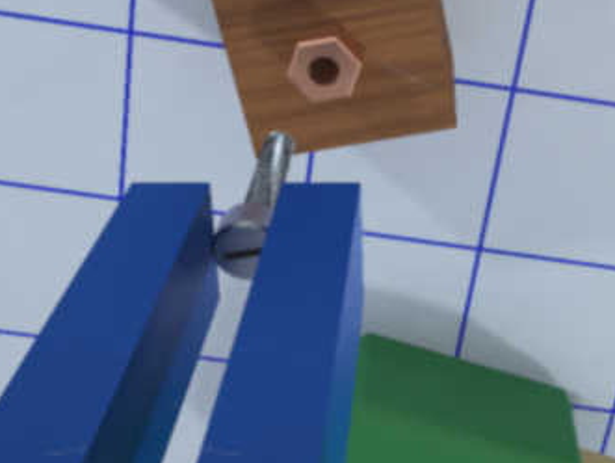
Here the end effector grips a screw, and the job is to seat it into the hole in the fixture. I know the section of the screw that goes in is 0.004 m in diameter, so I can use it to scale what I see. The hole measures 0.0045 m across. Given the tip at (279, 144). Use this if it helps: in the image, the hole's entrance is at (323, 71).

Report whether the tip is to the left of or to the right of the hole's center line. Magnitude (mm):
2.8 mm left

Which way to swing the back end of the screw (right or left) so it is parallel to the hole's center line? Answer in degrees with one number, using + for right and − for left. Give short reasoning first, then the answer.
Tip at (279, 144)
20 mm back along its center line: (249, 245)
If it were straight, that would be at (248, 238)
The difference has a component of 2.4 px right
At about 9.43 px/mm, that's 2.4 / 9.43 = 0.3 mm
Its back end leans asin(0.3 / 20) = 1° that way, so its tip points left
Answer: -1

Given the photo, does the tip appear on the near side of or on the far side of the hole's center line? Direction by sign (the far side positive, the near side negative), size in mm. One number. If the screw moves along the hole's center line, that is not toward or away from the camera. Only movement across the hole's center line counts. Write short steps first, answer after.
Tip at (279, 144), hole at (323, 71)
Gap along the axis ≈ 12.7 mm
Pushed straight in, it lands at (294, 99)
Its miss has a component of 35.0 px to the far side
Scale that way ≈ 6.41 px/mm
Offset = 35.0 / 6.41 = 5.5 mm
Answer: 5.5

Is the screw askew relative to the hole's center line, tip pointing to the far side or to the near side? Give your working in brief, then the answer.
If it were straight, the screw would be seen about 31° from end-on
It's seen about 33° from end-on
Its back end leans 33 - 31 = 2° to the far side, so its tip points to the near side
Answer: Near side

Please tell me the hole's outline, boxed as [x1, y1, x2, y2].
[307, 56, 339, 85]

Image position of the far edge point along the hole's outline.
(319, 85)

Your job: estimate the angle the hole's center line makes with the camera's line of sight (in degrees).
26
